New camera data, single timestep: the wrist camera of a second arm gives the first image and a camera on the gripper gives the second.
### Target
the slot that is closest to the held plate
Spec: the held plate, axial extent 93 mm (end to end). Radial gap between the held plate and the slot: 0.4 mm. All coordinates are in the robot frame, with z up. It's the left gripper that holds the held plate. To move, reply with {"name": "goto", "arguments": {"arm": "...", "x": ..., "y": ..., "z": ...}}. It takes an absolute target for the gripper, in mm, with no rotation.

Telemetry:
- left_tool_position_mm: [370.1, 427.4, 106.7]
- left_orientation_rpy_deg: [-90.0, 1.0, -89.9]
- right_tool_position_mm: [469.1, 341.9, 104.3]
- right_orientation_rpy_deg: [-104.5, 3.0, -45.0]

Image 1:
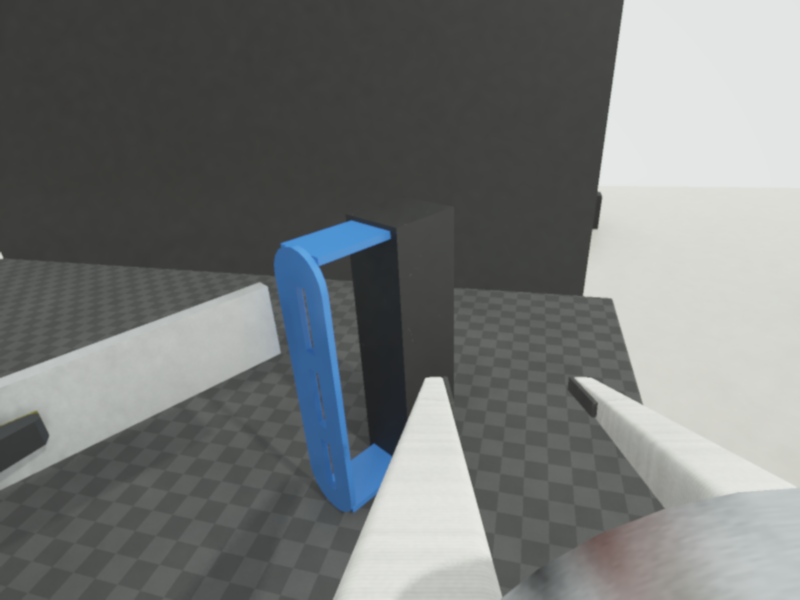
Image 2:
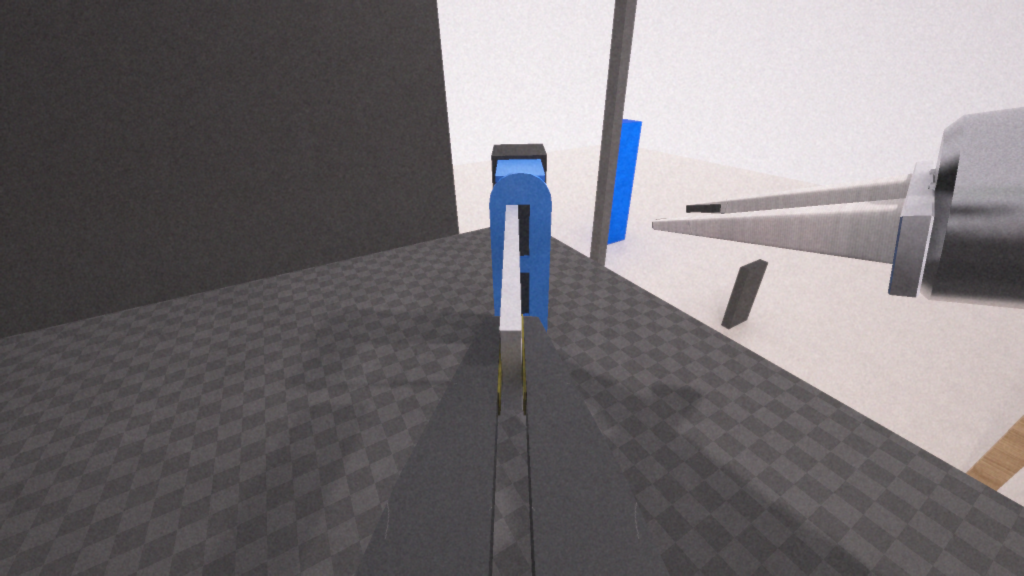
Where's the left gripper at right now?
[370.1, 427.4, 106.7]

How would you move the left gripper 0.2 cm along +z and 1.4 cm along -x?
{"name": "goto", "arguments": {"arm": "left", "x": 356.1, "y": 427.4, "z": 108.7}}
